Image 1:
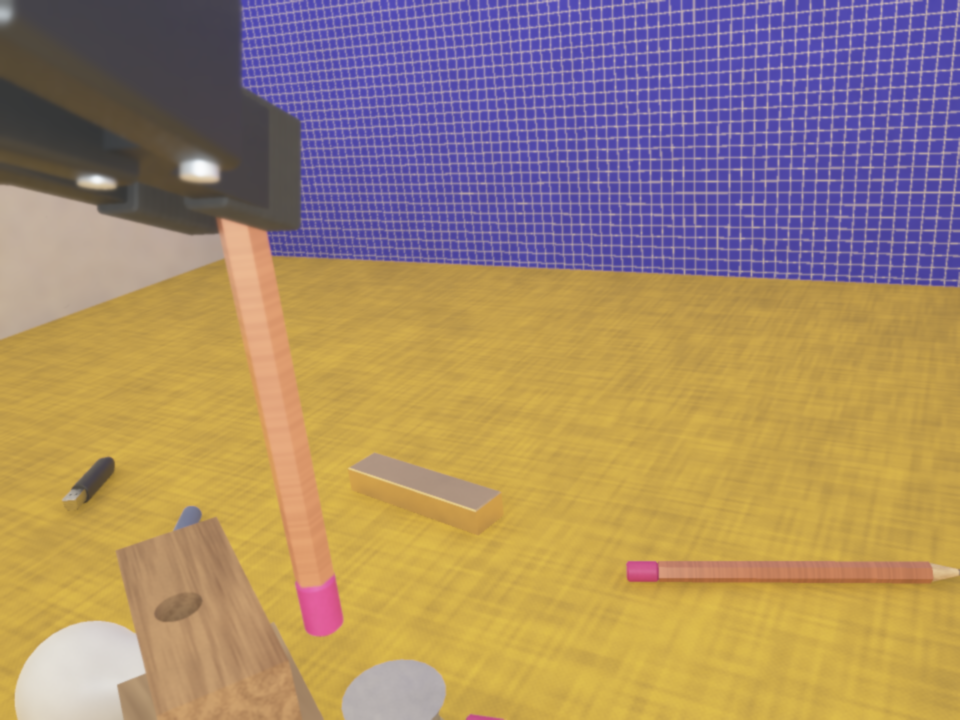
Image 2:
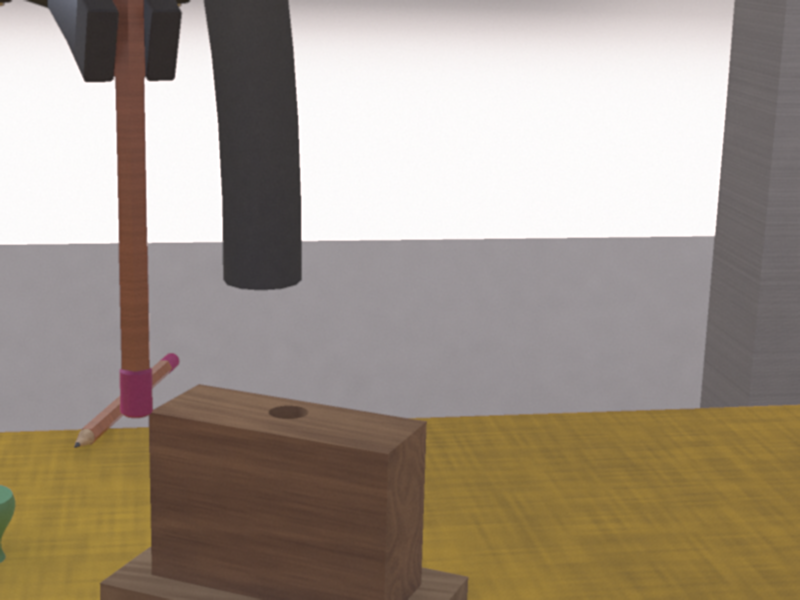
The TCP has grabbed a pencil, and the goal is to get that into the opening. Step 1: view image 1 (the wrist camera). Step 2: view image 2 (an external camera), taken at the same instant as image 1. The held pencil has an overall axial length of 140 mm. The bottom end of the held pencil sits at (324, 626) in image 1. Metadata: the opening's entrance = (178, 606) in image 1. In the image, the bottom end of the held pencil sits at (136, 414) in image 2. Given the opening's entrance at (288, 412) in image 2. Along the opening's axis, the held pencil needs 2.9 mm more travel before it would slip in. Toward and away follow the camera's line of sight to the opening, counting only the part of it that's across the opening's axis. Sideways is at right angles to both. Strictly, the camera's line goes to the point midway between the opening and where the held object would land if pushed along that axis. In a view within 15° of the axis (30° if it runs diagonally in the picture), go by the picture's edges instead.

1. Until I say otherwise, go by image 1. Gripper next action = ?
Move the pencil 31.5 mm to the left and 30.4 mm away from the viewer. Then push it straight in.
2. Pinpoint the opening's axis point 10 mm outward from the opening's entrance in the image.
(169, 573)
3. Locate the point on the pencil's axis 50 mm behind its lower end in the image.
(284, 433)
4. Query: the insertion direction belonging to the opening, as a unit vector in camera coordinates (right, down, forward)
[0.10, 0.93, 0.36]
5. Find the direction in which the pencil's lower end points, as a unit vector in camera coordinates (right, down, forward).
[0.10, 0.93, 0.36]
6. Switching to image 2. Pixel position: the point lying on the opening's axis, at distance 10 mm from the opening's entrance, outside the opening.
(288, 379)
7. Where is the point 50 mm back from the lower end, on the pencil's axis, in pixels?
(133, 241)
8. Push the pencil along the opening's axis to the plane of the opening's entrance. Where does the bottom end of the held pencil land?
(136, 424)
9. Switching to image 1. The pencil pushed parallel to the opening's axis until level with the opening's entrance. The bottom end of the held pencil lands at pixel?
(327, 636)
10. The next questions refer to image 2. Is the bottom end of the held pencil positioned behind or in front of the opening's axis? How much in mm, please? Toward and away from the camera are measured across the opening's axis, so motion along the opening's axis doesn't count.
in front, 7.6 mm
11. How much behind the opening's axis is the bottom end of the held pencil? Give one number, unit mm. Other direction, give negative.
-7.6
